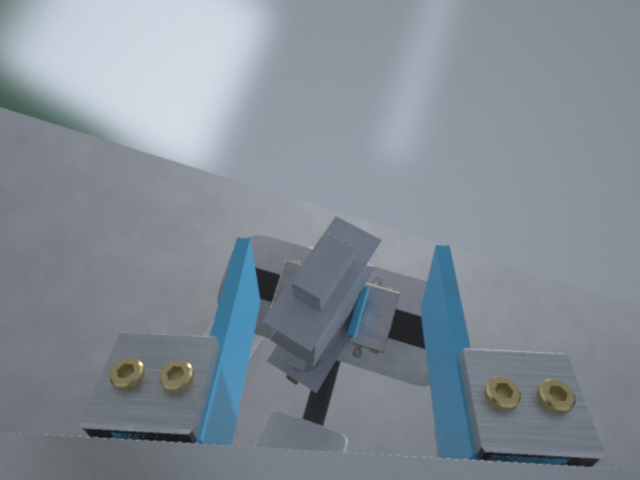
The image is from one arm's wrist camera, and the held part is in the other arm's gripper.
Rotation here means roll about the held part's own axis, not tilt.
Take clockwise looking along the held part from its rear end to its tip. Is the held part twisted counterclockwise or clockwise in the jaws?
Counterclockwise
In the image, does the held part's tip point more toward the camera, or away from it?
Toward
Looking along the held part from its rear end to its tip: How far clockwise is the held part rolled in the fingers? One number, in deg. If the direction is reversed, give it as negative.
-14
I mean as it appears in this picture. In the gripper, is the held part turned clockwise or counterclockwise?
Clockwise
